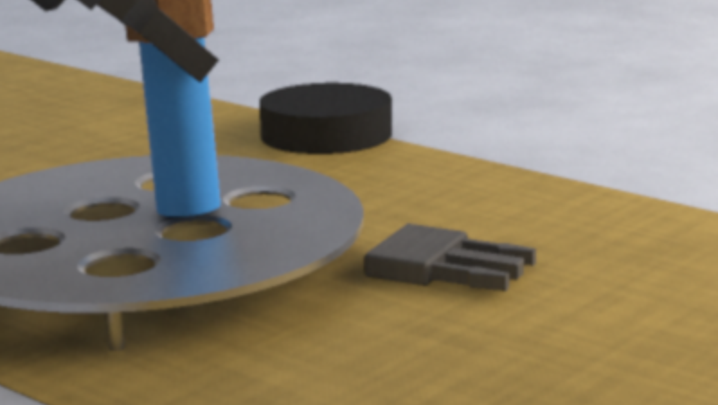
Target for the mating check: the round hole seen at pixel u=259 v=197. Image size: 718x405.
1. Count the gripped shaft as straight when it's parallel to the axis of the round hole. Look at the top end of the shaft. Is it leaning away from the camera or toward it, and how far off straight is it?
Away from the camera, 4.5 degrees
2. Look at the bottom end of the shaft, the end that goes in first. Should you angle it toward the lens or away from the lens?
away
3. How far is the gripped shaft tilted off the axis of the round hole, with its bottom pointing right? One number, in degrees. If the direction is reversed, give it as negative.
2.5
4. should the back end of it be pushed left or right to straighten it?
right
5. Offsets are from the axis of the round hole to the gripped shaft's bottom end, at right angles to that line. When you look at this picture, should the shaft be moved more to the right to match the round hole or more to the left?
right
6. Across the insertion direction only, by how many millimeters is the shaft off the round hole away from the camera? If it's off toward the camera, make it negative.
-11 mm
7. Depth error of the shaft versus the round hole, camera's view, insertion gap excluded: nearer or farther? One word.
nearer
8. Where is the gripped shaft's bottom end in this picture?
(188, 207)
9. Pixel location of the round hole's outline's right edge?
(290, 195)
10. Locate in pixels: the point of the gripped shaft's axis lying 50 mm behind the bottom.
(173, 61)
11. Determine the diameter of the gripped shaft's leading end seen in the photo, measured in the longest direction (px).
64 px
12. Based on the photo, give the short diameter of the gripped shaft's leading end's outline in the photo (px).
15 px
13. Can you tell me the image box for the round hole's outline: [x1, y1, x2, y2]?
[228, 187, 290, 207]
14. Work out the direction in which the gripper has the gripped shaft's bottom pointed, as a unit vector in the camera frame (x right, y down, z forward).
[0.06, 0.98, 0.20]
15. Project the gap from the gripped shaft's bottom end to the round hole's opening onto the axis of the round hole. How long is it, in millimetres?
2 mm
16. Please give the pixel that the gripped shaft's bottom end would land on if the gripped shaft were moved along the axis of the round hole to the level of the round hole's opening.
(188, 212)
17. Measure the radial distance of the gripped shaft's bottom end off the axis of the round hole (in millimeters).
27 mm
